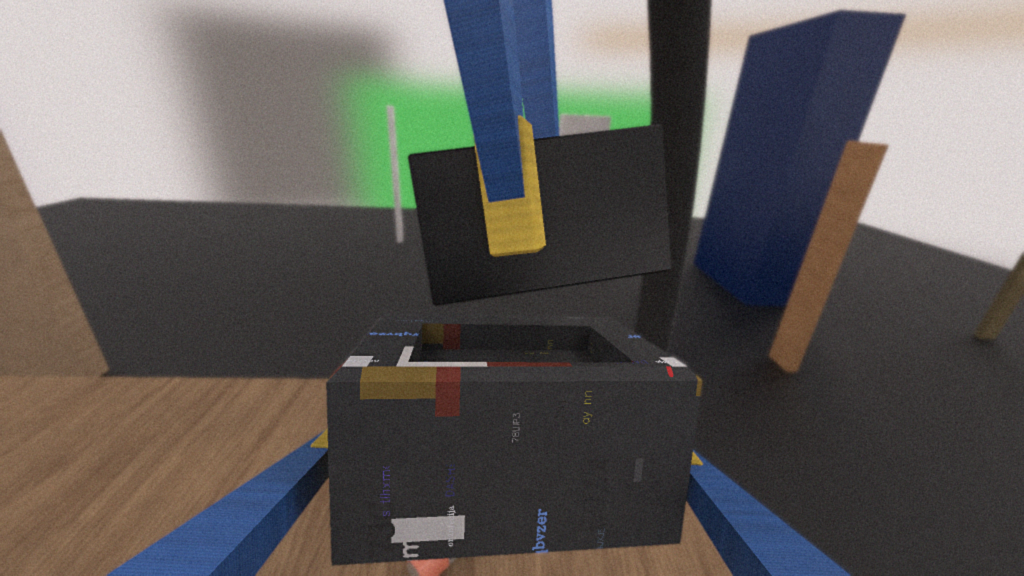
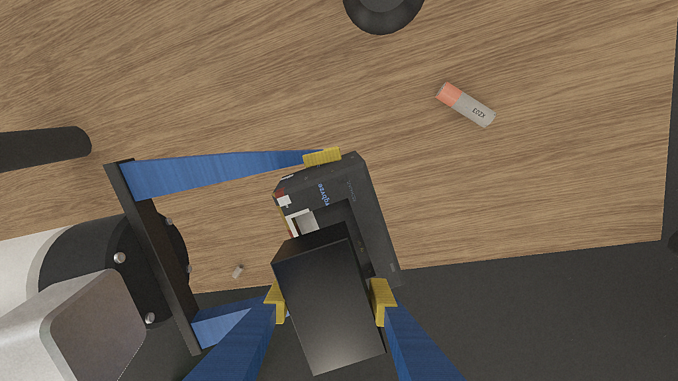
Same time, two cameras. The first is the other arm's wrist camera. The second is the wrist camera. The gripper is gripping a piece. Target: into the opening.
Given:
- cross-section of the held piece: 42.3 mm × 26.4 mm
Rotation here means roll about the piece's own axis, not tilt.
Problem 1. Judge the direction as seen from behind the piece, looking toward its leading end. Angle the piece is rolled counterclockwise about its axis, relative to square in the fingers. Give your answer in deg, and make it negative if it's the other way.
21
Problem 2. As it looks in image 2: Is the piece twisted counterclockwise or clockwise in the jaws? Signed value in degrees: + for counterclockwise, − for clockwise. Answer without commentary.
21
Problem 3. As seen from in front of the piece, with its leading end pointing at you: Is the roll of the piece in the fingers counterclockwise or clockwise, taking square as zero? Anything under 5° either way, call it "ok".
clockwise
